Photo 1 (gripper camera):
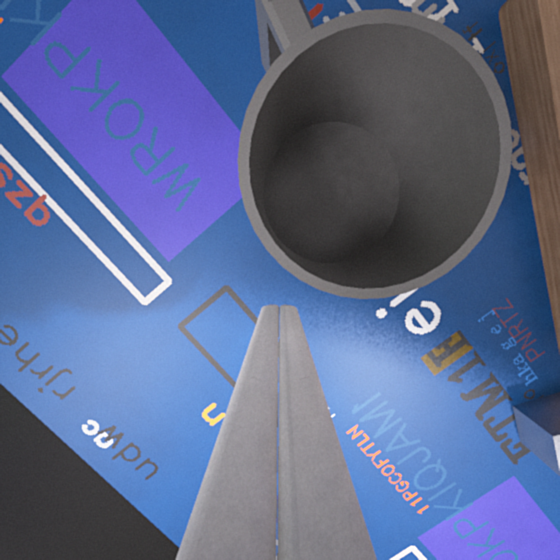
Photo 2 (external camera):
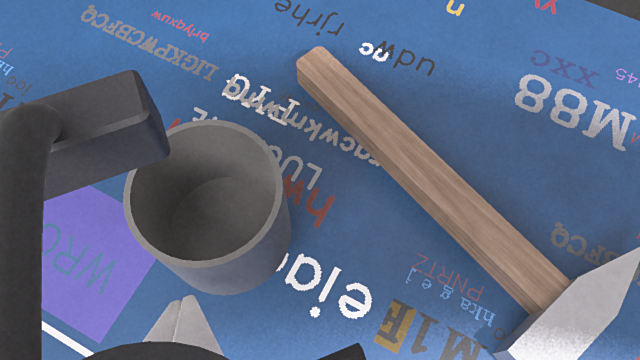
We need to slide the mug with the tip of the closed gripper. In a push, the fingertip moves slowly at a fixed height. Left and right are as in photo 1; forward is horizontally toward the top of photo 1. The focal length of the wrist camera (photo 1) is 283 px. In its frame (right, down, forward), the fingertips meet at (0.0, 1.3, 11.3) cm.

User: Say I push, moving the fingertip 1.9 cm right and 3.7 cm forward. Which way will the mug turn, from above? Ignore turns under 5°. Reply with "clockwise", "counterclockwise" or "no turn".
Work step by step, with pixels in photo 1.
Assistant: The push goes from (279, 313) to (328, 218).
In photo 1, it goes mostly up.
The center of mass is at (336, 176). Projected to the push's height, it's at (352, 161).
The push's line passes through the center of mass.
Pushing up, through the center of mass, slides it with almost no turn.
Answer: no turn

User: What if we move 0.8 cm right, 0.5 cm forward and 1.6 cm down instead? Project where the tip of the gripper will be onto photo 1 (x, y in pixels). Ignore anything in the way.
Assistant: (297, 293)

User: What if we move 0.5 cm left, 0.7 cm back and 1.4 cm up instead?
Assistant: (264, 342)

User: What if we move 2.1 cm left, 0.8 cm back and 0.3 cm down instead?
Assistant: (228, 330)
